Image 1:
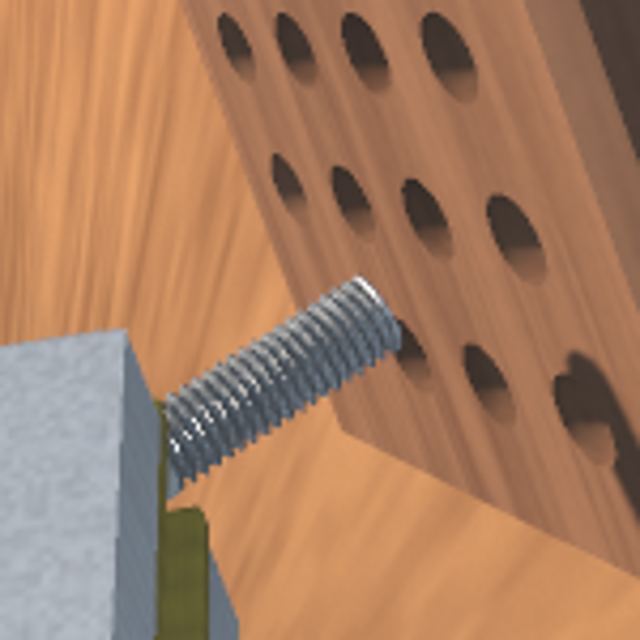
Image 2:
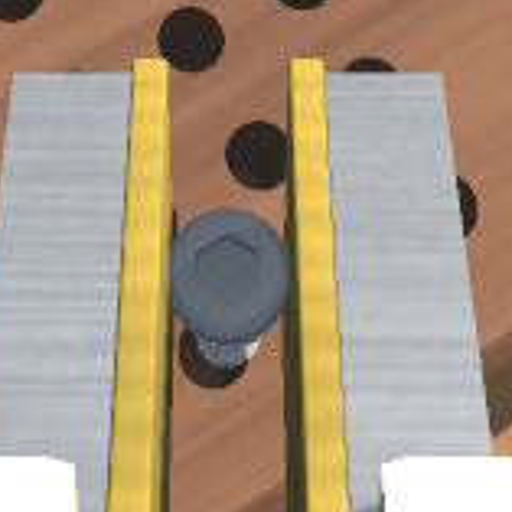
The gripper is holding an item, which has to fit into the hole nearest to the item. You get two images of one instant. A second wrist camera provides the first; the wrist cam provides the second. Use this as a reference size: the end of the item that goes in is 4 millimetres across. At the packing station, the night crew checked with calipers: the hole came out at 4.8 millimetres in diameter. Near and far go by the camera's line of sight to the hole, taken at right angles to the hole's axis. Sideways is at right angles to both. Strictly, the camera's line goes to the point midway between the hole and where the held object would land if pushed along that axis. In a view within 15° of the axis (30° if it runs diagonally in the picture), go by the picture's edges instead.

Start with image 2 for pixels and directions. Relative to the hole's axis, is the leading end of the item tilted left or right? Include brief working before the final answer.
Leading end at (227, 333)
20 mm back along its center line: (227, 283)
If it were straight, that would be at (277, 277)
The difference has a component of 49.0 px left
At about 19.2 px/mm, that's 49.0 / 19.2 = 2.6 mm
Its rear end leans asin(2.6 / 20) = 7° that way, so its leading end points right
Final answer: Right
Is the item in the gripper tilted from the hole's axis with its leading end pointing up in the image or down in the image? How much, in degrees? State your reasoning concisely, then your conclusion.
Leading end at (227, 333)
20 mm back along its center line: (227, 283)
If it were straight, that would be at (277, 277)
The difference has a component of 6.6 px down in the image
At about 20.08 px/mm, that's 6.6 / 20.08 = 0.3 mm
Its rear end leans asin(0.3 / 20) = 1° that way, so its leading end points up in the image
Final answer: 1° up
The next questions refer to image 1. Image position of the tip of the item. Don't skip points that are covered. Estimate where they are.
(378, 310)
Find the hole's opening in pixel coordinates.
(516, 240)
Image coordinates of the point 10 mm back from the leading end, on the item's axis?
(196, 428)
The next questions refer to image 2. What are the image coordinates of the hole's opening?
(213, 350)
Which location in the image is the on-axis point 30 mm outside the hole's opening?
(285, 269)
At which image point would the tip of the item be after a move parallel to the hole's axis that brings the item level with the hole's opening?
(212, 351)
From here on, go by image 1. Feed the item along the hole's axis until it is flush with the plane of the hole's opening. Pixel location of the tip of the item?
(516, 241)
